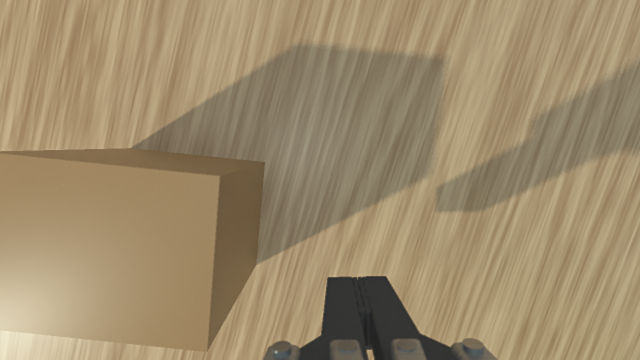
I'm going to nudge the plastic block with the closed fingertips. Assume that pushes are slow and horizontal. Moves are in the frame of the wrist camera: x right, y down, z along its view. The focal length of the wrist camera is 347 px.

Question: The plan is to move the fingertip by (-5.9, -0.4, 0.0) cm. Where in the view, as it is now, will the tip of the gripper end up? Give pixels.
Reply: (200, 281)

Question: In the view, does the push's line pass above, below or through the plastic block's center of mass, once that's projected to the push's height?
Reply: Below it

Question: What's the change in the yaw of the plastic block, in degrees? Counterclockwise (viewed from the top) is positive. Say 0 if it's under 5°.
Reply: -17
